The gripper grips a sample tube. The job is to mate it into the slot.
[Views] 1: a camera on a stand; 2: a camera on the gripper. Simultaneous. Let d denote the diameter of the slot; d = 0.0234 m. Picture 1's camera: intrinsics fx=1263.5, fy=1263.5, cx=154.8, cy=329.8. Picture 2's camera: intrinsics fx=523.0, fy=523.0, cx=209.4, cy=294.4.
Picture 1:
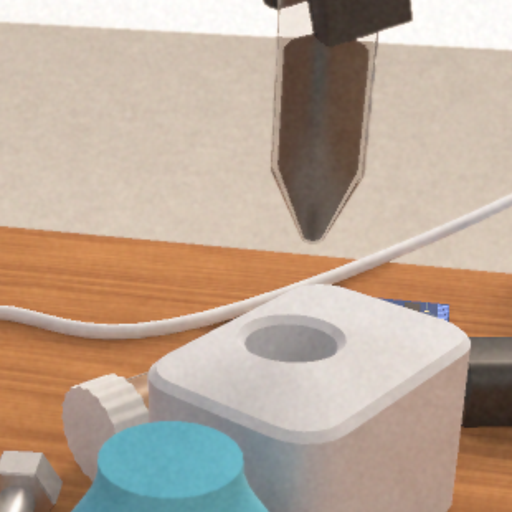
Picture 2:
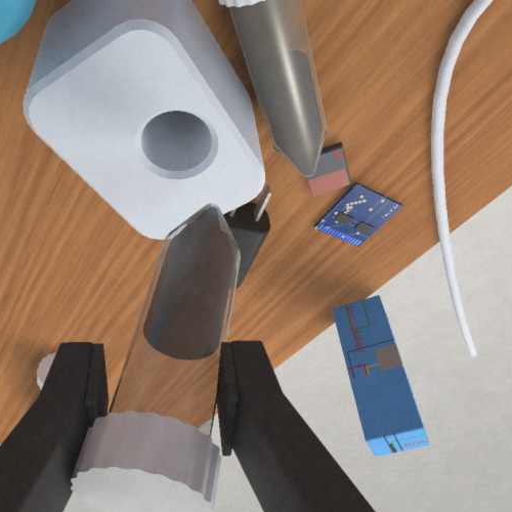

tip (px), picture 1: (312,238)
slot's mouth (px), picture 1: (291,337)
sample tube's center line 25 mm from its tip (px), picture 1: (318,152)
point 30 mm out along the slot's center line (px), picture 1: (296,225)
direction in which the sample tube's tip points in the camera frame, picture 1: [0.02, 0.78, 0.63]
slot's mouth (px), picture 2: (176,146)
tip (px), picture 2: (211,210)
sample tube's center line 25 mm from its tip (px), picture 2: (198,264)
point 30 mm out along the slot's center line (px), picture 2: (178,208)
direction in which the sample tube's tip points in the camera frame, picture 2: [0.15, -0.72, 0.67]
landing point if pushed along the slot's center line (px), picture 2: (208,167)
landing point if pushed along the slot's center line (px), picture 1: (308,316)
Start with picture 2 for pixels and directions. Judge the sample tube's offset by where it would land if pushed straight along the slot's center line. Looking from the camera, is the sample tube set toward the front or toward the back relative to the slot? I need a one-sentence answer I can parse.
It is set toward the back.
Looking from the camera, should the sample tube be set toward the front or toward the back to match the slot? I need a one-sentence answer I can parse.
It should be set toward the front.
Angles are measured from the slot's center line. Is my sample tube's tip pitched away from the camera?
Yes.
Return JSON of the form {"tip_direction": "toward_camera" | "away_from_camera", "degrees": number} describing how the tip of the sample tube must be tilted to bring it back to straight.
{"tip_direction": "toward_camera", "degrees": 4.8}
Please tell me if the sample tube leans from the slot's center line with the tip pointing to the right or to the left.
right
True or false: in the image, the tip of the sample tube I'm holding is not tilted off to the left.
True
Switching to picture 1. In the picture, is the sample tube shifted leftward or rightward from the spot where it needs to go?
It's shifted rightward.
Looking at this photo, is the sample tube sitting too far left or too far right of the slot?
It's sitting too far right.
